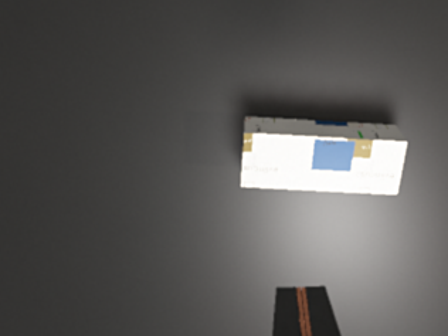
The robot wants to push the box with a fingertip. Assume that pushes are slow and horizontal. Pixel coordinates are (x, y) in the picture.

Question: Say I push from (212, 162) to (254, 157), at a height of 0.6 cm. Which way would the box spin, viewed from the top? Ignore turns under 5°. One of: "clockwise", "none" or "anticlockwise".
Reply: none
